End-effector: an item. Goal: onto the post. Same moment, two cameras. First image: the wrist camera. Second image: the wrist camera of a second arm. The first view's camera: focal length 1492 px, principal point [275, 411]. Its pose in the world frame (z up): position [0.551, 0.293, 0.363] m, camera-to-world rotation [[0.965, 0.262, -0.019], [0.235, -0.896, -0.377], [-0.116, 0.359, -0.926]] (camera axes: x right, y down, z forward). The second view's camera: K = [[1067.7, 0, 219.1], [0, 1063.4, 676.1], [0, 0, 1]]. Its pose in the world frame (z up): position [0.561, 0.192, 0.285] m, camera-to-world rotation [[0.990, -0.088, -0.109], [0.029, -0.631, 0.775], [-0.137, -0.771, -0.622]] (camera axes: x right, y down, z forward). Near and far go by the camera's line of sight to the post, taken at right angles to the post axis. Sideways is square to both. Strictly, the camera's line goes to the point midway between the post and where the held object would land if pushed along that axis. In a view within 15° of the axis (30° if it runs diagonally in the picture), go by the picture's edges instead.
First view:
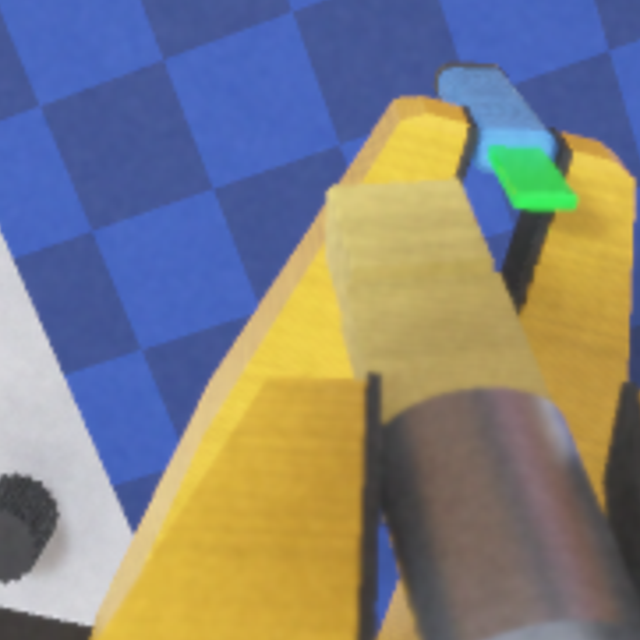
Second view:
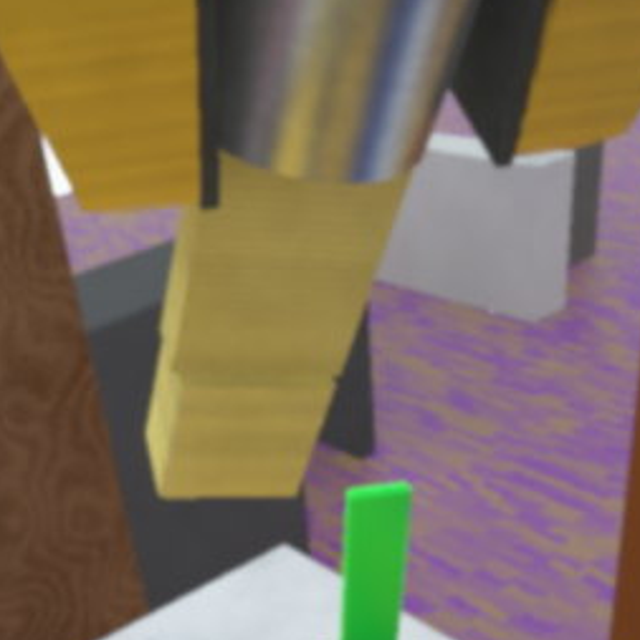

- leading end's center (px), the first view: [391, 216]
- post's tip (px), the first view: [546, 202]
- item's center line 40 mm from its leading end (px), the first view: [520, 600]
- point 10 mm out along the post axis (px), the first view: [567, 235]
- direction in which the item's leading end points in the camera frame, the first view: [-0.14, -0.67, 0.73]
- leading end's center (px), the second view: [220, 465]
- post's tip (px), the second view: [379, 487]
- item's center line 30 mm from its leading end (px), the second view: [327, 62]
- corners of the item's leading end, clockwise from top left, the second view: [145, 432], [278, 433], [297, 498], [158, 500]
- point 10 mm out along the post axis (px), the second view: [388, 366]
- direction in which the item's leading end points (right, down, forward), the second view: [-0.18, 0.54, 0.82]
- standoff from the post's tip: 3.8 mm
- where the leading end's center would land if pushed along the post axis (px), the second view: [222, 509]
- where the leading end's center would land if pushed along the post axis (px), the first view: [388, 204]

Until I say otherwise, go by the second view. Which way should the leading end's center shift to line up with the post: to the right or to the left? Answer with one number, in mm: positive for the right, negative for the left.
12.3

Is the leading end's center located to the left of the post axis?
yes

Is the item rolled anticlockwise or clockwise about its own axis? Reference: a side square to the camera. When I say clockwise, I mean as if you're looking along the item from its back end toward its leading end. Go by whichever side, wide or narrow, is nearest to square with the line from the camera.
anticlockwise

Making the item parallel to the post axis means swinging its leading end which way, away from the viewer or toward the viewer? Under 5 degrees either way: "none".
toward

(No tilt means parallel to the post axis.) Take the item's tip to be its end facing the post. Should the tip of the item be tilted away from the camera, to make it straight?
No

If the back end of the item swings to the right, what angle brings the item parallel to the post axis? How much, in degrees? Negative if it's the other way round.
-14

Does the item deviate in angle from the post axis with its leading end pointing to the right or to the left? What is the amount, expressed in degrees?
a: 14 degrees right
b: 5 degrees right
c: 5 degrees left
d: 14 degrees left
d

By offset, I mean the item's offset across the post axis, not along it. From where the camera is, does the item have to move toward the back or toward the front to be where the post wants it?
back

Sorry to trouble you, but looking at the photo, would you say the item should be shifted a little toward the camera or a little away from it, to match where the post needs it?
away

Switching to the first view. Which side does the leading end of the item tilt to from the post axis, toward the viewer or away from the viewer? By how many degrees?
toward, 22 degrees

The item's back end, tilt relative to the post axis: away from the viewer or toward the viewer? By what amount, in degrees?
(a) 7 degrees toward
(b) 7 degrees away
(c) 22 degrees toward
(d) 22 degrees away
d
